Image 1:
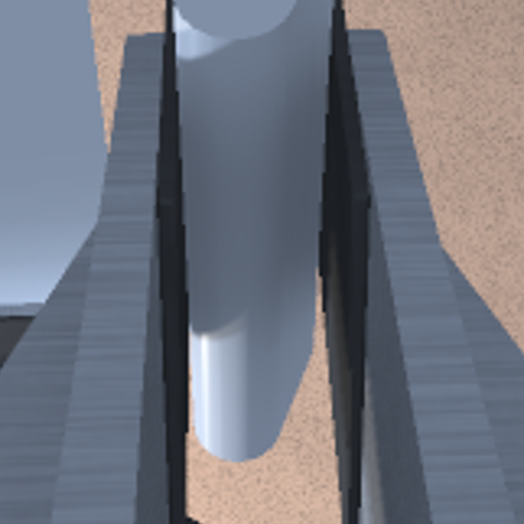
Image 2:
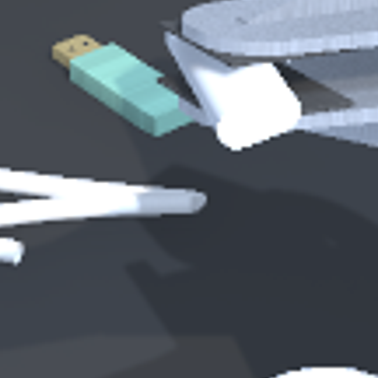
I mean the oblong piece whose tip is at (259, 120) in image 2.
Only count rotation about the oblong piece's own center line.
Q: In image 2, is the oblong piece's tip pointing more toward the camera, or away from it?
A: Toward
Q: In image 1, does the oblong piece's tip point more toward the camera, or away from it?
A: Away
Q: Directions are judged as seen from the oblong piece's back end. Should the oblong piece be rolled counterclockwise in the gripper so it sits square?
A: Yes
